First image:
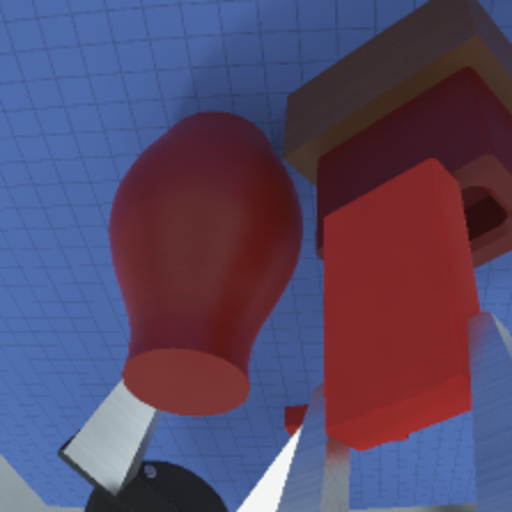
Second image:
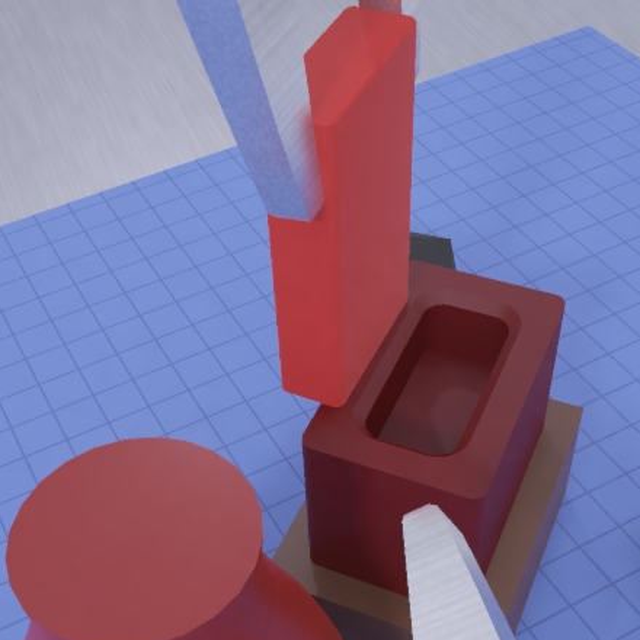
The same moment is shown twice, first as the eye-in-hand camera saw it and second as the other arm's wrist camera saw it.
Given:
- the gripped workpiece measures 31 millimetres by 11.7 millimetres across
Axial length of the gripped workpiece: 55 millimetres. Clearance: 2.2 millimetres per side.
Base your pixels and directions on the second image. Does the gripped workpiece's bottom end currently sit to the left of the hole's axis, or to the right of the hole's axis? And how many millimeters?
Left, 16 mm
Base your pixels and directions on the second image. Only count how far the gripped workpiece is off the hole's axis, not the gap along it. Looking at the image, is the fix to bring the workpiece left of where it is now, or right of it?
The fix is to bring it right.
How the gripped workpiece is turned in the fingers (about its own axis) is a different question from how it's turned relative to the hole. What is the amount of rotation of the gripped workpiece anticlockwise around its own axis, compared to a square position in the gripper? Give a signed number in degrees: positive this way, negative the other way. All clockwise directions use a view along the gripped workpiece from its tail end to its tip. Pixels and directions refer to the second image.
0
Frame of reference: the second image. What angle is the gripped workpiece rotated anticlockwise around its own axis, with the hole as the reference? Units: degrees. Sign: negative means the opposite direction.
-1
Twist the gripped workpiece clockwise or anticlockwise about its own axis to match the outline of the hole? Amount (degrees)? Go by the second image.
Anticlockwise, 1°
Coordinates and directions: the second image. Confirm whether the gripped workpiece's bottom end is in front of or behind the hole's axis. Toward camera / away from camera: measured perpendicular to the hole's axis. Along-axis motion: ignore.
Behind
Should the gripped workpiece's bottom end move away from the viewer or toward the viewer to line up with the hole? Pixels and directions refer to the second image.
Toward
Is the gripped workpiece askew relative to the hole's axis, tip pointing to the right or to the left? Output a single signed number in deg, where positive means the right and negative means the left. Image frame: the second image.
0
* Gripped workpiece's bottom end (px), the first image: (390, 202)
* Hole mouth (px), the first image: (434, 239)
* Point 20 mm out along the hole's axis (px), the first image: (443, 306)
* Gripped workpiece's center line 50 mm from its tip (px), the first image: (406, 394)
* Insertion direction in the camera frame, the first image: [-0.07, -0.73, 0.68]
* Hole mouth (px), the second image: (440, 366)
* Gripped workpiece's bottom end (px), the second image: (347, 342)
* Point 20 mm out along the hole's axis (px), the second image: (446, 278)
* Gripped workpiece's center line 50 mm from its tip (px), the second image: (341, 91)
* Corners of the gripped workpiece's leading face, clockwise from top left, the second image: (352, 281), (410, 296), (341, 411), (278, 391)
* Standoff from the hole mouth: 0 mm
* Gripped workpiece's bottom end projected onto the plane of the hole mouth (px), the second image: (347, 342)
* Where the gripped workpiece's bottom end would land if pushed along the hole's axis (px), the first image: (390, 201)
